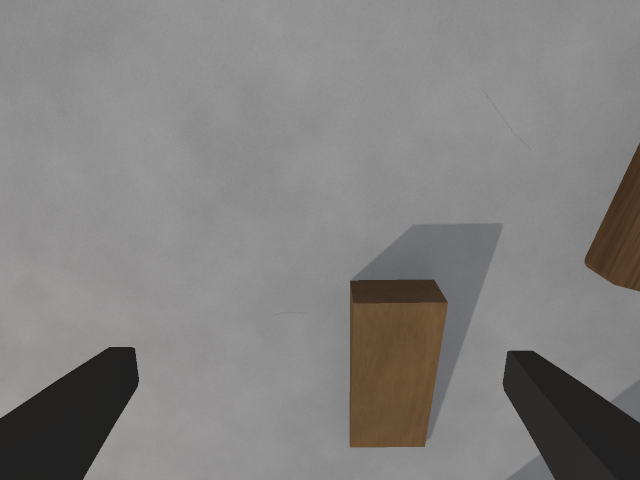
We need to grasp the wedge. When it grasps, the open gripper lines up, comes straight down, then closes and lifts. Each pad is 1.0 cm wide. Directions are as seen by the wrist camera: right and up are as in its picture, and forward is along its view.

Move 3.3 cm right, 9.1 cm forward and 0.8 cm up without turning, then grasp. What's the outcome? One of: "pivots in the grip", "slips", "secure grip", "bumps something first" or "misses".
secure grip

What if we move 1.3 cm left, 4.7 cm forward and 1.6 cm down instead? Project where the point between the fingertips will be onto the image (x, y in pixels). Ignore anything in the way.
(279, 374)

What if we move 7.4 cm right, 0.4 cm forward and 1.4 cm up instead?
(635, 302)

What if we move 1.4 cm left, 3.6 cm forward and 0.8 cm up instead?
(276, 307)

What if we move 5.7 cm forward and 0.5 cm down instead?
(320, 334)
